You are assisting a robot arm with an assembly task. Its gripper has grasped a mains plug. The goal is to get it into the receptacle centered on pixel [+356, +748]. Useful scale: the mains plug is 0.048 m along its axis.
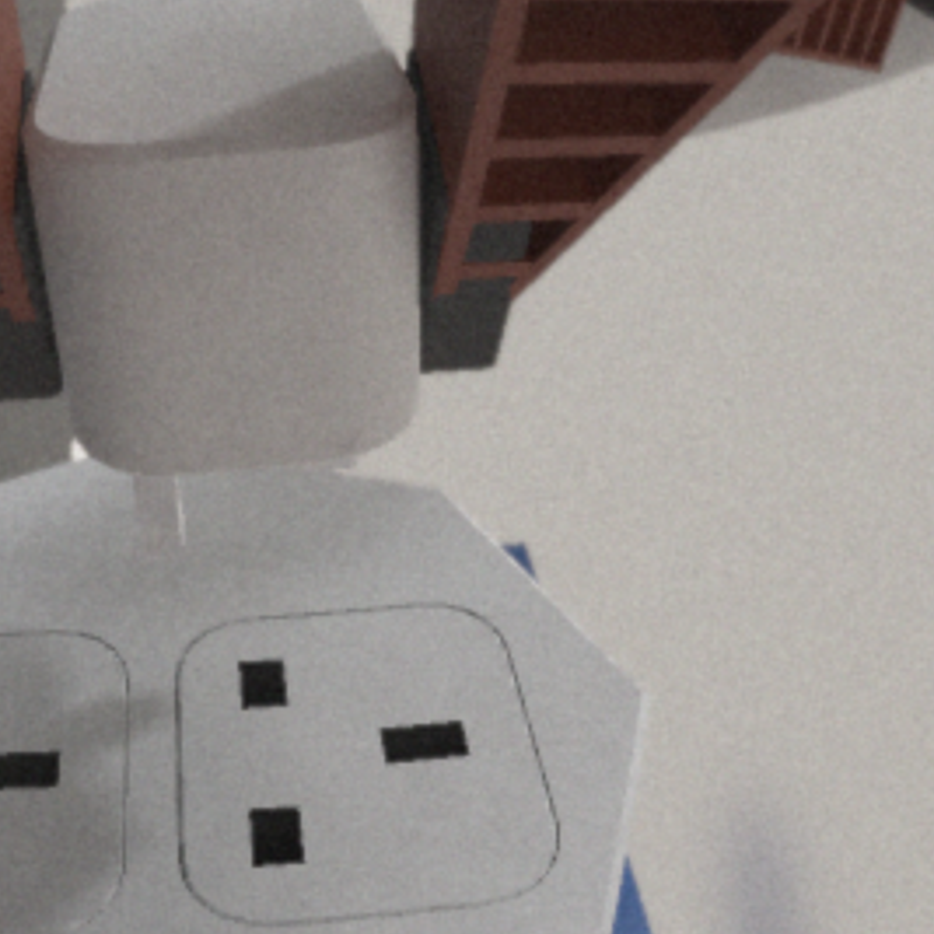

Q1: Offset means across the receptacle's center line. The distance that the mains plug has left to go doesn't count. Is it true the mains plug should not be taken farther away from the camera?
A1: Yes

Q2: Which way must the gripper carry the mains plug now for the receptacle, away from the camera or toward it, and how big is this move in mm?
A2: Toward the camera, 21.1 mm.

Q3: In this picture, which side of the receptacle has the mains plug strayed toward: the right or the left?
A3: It has strayed toward the left.

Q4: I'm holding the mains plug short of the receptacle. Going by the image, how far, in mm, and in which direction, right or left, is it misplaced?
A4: 10.5 mm, left
